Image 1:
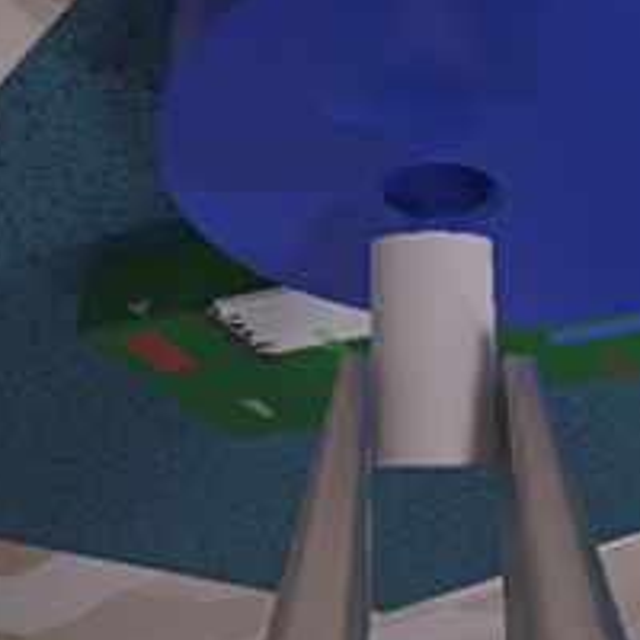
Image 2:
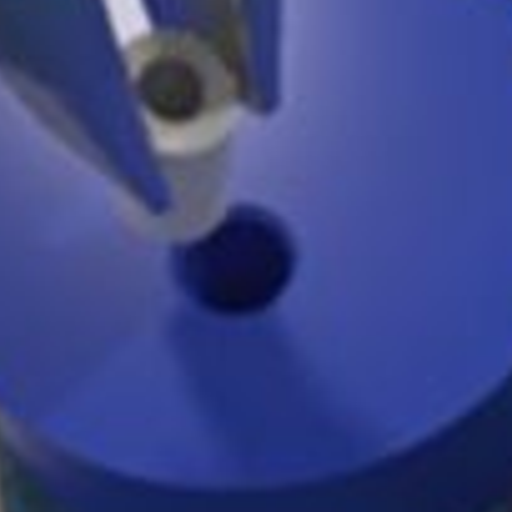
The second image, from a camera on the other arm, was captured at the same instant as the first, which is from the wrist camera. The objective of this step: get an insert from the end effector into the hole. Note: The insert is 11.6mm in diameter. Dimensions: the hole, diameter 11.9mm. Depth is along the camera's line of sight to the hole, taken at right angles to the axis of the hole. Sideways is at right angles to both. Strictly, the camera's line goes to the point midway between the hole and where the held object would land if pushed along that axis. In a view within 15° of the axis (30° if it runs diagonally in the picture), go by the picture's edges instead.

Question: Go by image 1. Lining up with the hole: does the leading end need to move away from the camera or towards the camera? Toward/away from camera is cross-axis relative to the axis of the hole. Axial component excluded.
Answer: away
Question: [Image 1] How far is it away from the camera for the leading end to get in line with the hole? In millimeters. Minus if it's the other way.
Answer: 5.7
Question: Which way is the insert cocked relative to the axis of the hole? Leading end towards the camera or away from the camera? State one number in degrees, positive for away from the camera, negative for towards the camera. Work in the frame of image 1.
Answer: -19
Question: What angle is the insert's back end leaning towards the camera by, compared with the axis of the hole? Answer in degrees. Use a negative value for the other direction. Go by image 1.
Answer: -19
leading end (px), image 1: (431, 243)
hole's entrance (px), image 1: (437, 198)
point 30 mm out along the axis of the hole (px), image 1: (447, 502)
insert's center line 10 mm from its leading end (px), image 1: (433, 352)
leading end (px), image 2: (170, 185)
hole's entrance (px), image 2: (234, 260)
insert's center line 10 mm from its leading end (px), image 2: (171, 139)
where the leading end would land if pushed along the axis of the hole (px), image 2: (189, 235)
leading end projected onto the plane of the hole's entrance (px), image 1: (428, 170)
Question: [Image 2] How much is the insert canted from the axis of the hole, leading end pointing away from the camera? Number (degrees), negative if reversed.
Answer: 16
